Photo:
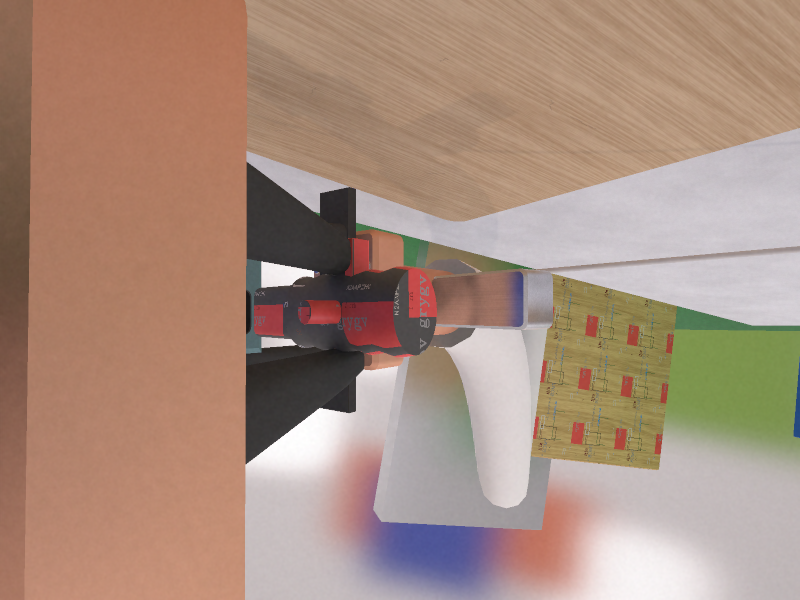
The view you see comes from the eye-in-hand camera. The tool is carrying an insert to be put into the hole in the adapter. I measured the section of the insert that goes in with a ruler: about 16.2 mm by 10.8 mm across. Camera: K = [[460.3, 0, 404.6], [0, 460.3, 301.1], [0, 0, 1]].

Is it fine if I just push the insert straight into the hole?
Yes. It's lined up and straight, so guide it straight in.
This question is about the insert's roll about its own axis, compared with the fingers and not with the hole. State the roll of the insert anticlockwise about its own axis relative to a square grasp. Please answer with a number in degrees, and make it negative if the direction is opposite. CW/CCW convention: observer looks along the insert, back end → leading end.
0
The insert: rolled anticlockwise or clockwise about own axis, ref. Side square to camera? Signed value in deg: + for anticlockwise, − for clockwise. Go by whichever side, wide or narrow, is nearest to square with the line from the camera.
0
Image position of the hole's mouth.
(236, 312)
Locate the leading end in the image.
(268, 312)
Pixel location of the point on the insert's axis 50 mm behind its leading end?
(362, 311)
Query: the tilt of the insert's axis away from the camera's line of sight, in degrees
27 deg
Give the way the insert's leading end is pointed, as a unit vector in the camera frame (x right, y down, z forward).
[-0.69, 0.02, 0.72]
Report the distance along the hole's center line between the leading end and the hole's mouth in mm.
25.0 mm
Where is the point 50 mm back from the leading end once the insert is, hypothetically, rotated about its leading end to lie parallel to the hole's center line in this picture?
(362, 312)
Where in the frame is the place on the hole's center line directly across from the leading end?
(268, 312)
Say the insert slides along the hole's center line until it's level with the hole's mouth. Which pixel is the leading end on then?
(236, 312)
